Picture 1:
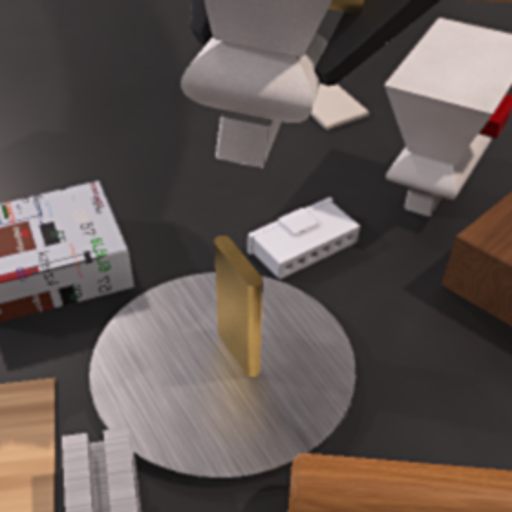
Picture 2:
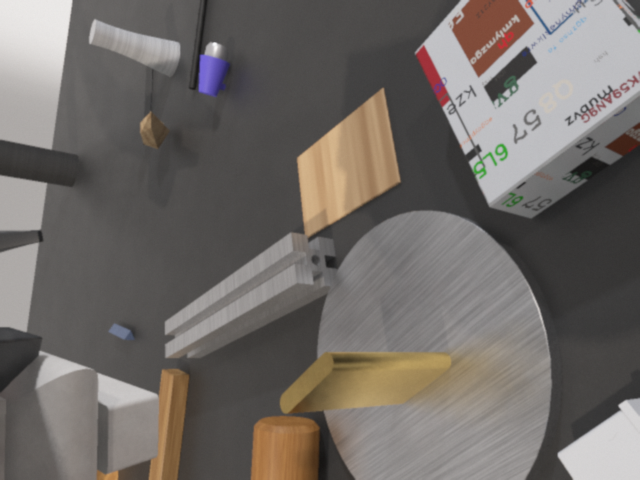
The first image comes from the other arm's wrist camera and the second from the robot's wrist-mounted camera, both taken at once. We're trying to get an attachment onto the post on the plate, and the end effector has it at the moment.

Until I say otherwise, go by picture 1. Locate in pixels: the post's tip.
(238, 260)
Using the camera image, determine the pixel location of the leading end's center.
(250, 139)
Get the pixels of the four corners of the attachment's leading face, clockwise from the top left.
(238, 114), (281, 123), (262, 168), (214, 158)
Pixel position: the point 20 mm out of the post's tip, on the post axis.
(237, 206)
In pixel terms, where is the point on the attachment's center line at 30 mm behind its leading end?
(271, 6)
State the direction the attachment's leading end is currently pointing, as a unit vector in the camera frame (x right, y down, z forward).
[-0.12, 0.73, 0.67]
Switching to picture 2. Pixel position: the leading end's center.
(115, 407)
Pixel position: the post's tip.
(305, 384)
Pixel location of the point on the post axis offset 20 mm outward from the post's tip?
(232, 387)
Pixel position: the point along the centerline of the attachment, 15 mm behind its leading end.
(36, 426)
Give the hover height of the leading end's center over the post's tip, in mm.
44.0 mm
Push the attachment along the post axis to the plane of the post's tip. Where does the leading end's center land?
(294, 396)
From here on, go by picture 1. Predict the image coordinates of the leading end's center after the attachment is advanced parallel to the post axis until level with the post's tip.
(248, 271)
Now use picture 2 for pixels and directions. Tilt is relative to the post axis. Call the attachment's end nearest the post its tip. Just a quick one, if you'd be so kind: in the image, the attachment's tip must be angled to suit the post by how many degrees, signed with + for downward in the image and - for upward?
+9.4°
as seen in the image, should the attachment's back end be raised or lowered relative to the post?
it should be raised.
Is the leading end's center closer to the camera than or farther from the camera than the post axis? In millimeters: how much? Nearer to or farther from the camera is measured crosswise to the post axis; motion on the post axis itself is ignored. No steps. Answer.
Farther, 4.9 mm
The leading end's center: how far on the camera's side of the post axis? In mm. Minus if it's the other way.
-4.9
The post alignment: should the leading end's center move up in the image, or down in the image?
Up
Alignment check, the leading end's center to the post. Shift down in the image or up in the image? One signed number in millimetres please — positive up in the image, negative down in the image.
2.9
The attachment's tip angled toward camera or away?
away
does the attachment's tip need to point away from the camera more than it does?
no
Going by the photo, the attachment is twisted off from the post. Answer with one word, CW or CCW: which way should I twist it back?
CCW
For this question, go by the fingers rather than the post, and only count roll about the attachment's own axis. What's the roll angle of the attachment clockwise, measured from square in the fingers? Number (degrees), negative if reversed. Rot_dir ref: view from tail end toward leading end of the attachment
-23.6
